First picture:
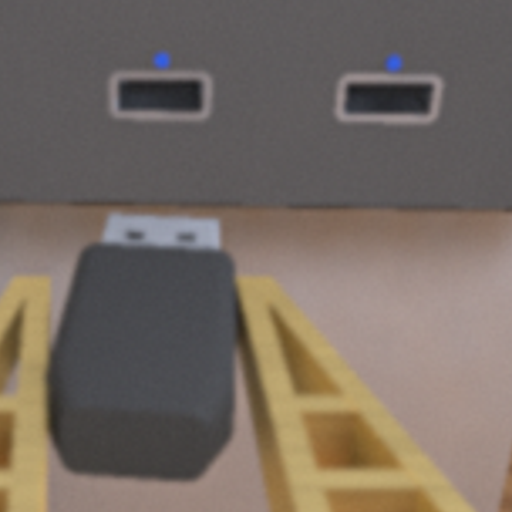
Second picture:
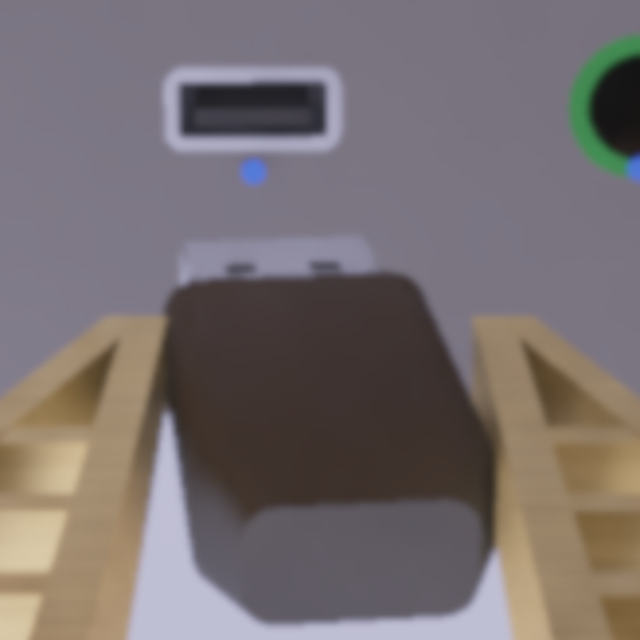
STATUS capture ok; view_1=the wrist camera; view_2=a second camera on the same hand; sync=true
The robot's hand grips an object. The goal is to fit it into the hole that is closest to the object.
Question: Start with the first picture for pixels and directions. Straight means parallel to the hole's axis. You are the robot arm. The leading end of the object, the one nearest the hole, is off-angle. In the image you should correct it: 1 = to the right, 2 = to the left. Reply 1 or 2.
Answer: 2
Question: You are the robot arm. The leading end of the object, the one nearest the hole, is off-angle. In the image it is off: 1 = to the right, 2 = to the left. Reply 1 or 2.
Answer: 1
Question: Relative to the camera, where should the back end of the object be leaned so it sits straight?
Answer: Away from the camera
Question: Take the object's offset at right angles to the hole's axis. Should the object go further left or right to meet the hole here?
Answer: right
